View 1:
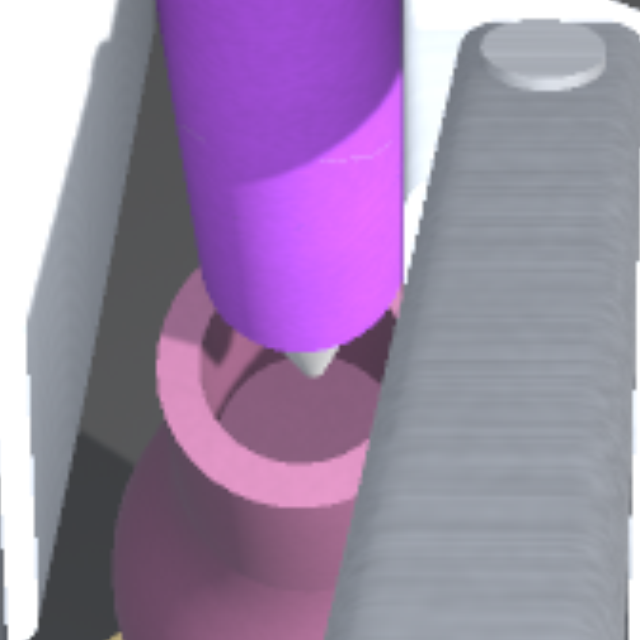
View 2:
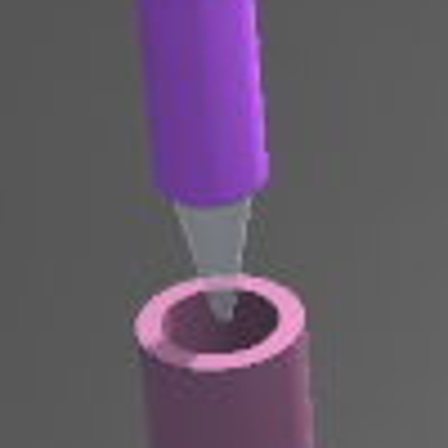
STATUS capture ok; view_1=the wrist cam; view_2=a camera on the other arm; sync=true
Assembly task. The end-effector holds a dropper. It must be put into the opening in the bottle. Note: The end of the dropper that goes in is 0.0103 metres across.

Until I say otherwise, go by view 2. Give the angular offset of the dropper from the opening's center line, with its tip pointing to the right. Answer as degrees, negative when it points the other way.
0

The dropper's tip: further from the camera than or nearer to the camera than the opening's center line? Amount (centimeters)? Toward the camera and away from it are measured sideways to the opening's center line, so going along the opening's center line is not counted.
Further, 0.1 cm

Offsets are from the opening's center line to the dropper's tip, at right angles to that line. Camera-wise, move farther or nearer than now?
Nearer
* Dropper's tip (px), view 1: (312, 362)
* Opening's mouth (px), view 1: (302, 360)
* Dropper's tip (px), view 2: (223, 316)
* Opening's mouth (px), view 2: (220, 320)
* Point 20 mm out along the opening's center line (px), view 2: (208, 183)
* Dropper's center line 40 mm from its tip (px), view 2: (197, 33)
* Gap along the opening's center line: 0.0 cm
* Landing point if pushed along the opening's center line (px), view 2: (223, 317)
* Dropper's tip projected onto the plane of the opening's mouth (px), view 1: (312, 363)
